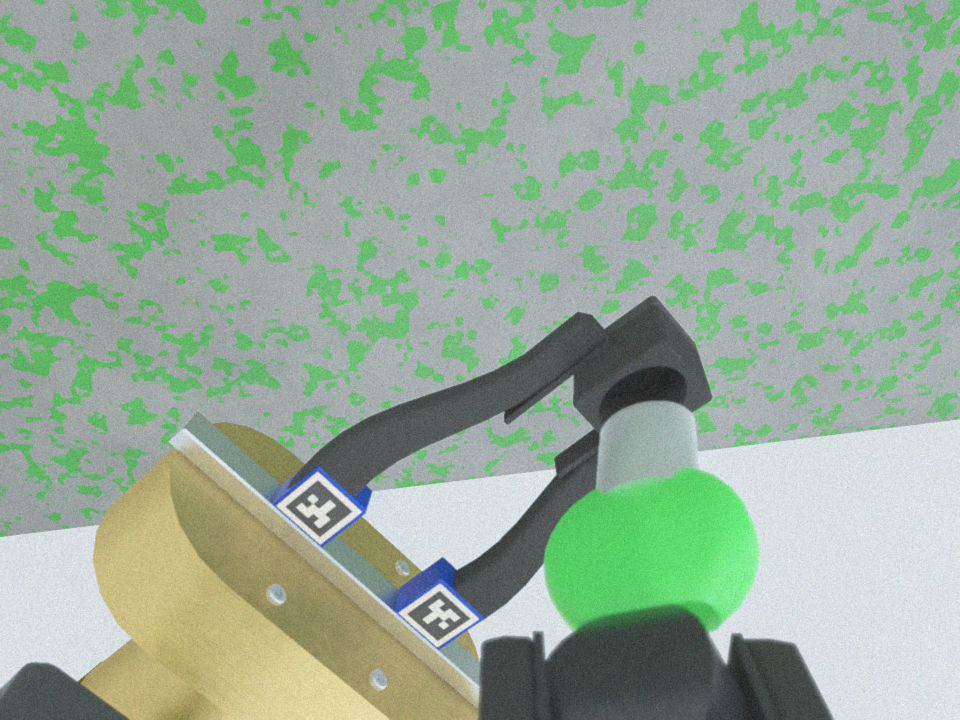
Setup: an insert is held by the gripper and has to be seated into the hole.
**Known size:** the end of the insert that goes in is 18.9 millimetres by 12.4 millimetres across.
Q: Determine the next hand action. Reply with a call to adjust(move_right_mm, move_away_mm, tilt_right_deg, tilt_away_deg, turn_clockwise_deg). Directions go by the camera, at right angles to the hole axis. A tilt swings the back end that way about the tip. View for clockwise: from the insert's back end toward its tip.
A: adjust(-0.2, -0.3, 5, -7, -15)
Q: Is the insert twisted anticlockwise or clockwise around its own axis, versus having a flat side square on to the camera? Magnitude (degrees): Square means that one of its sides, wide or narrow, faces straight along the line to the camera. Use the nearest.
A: Anticlockwise, 21°
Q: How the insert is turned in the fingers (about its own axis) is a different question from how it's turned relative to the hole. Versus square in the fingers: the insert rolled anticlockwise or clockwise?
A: Anticlockwise
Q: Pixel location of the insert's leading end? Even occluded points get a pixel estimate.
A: [646, 426]
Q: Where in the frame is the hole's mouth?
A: [641, 401]
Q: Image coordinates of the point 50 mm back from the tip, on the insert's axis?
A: [647, 647]
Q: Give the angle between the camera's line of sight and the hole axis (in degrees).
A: 30°
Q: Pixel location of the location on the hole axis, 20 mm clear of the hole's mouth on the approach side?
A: [649, 455]
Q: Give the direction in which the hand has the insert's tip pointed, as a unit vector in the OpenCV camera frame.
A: [0.18, -0.56, 0.81]
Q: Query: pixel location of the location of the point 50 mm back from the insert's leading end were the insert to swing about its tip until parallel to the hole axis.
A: [675, 616]
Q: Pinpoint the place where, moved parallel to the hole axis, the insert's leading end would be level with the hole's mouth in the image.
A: [642, 402]
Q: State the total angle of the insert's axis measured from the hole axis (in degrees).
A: 9°
